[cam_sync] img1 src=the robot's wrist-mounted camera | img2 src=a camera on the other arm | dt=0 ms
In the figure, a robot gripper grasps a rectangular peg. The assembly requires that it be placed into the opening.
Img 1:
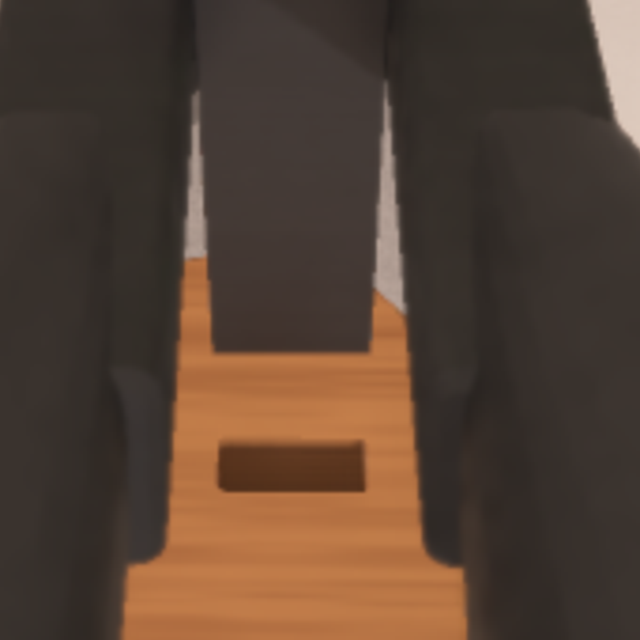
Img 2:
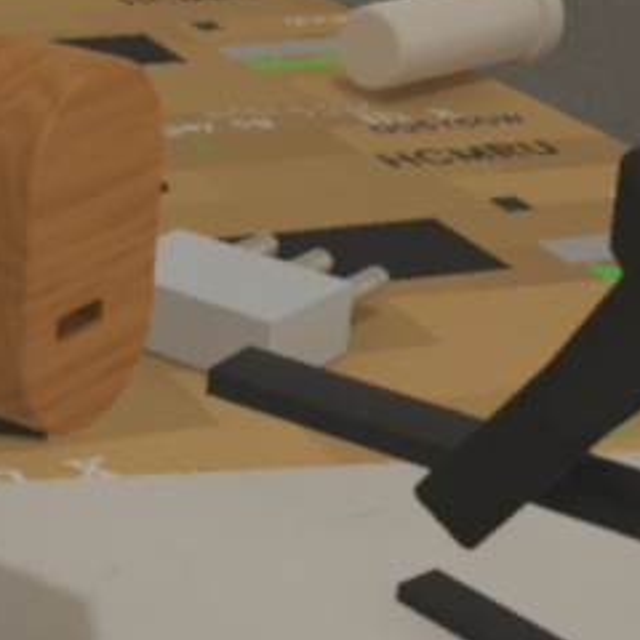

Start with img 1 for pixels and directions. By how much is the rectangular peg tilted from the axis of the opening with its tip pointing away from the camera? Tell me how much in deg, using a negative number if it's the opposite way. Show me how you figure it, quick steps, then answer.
If it were straight, the rectangular peg would be seen about 25° from end-on
It's seen about 25° from end-on
Its tail end leans 25 - 25 = 0°
Answer: 0
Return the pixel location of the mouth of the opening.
(292, 464)
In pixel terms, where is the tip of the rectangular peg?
(291, 328)
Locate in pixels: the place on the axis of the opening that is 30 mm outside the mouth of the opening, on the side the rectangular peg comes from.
(290, 214)
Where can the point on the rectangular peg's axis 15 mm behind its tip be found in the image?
(290, 186)
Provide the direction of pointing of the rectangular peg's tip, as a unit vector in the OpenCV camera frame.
[0.08, 0.50, 0.86]
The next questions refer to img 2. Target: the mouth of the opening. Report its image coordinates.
(79, 321)
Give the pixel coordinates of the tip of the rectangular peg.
(228, 369)
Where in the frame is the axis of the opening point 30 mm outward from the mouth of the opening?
(342, 406)
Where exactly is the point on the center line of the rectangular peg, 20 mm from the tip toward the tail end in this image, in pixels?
(417, 431)
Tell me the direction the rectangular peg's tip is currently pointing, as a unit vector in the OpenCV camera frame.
[-0.76, -0.25, 0.60]
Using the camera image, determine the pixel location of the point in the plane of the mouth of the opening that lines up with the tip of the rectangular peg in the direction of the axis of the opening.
(79, 321)
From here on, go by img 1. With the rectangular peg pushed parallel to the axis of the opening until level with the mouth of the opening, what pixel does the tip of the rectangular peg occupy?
(292, 465)
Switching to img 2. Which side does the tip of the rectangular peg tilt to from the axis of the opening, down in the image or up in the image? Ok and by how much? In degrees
0°
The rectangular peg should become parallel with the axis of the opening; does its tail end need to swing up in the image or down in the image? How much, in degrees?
0°
